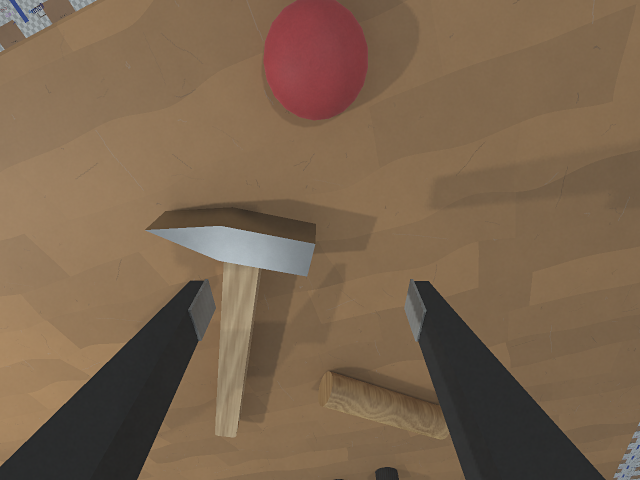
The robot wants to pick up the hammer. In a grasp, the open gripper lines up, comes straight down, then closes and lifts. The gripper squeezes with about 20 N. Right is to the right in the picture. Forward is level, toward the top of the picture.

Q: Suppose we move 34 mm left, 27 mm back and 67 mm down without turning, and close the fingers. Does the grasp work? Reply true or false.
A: true

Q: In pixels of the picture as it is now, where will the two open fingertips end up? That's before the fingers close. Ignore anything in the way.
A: (204, 255) and (326, 255)

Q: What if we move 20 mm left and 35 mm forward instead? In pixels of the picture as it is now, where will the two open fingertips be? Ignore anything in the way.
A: (138, 220) and (366, 220)

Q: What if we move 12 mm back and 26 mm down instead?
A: (233, 276) and (390, 276)

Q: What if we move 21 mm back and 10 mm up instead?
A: (214, 345) and (405, 346)
